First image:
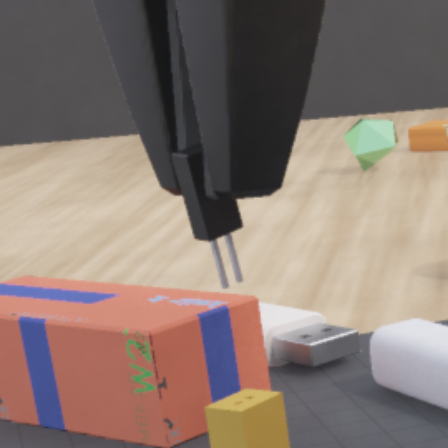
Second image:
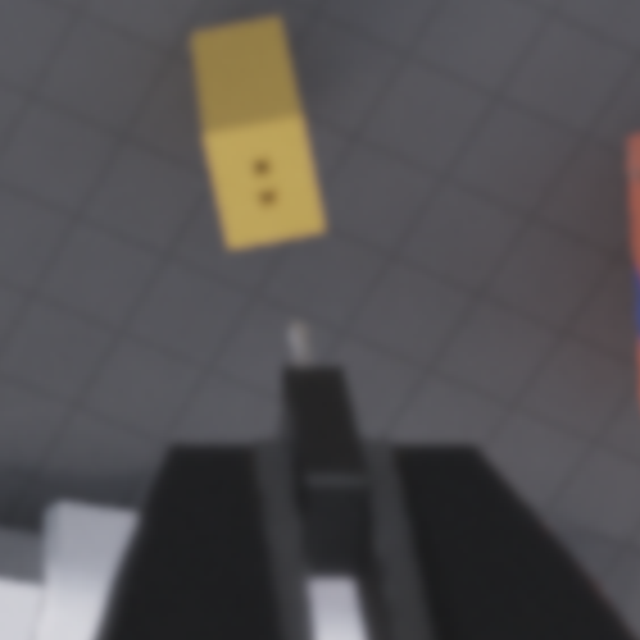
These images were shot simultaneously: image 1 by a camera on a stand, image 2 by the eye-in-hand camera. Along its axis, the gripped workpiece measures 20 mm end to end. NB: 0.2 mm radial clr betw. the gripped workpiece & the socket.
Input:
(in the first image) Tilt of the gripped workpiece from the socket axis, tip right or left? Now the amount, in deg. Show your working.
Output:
Tip at x=233, y=284
10 mm back along its center line: x=214, y=216
If it were straight, that would be at x=222, y=213
The difference has a component of 8.3 px left
At about 7.3 px/mm, that's 8.3 / 7.3 = 1.1 mm
Its rear end leans asin(1.1 / 10) = 6° that way, so its tip points right
Final answer: 6° right

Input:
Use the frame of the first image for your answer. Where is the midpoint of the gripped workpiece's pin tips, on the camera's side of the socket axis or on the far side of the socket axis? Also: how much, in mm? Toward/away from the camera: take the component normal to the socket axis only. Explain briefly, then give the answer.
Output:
The first image: tip at x=233, y=284, socket at x=243, y=399
The second image: tip at x=297, y=347, socket at x=264, y=183
Let g be the gap along the axis, d the offset away from the first image's camera, and s the offset to the right in the first image
s ≈ 0.8 mm
In the first image it looks 16.2 mm out along the axis: 0.96 g + 0.27 d = 16.2
In the second image it looks 0.2 mm across the axis (right is positive): 0.69 d - 0.72 s = 0.2
Solving: g = 16.6 mm, d = 1.1 mm
Final answer: 1.1 mm to the far side

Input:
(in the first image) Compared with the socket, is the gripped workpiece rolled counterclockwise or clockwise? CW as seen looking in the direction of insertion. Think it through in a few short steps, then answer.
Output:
Across its tip, its midline runs from x=223, y=288 to x=242, y=280
Matched to the socket, that would run from x=225, y=289 to x=240, y=280
So it's rolled about 14° clockwise
Final answer: Clockwise

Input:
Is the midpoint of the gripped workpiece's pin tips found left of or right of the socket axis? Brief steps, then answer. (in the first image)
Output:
Tip at x=233, y=284, socket at x=243, y=399
Gap along the axis ≈ 16.5 mm
Pushed straight in, it lands at x=249, y=396
Its miss has a component of 5.8 px right
Scale that way ≈ 6.96 px/mm
Offset = 5.8 / 6.96 = 0.8 mm
Final answer: Right

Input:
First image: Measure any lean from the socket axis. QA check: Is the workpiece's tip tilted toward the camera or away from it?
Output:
The tip is tilted 6° away from the camera.

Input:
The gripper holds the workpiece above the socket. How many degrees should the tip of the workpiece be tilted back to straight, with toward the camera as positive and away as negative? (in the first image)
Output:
+6°
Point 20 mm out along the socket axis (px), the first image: x=223, y=262
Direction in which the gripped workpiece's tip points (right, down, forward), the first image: [0.18, 0.86, 0.48]
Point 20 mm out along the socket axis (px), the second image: x=296, y=364
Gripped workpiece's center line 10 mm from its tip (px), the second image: x=314, y=433
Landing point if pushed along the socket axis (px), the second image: x=271, y=200

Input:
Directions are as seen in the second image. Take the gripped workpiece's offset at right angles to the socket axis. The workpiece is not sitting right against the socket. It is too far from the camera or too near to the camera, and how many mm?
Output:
Too far from the camera, by 1.5 mm.

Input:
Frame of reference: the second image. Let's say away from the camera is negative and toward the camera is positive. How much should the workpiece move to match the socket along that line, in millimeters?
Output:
+1.5 mm

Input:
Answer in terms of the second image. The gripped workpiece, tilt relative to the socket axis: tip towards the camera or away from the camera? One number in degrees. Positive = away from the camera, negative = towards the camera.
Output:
9

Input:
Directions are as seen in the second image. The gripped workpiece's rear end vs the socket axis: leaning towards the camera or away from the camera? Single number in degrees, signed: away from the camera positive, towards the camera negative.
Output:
-9
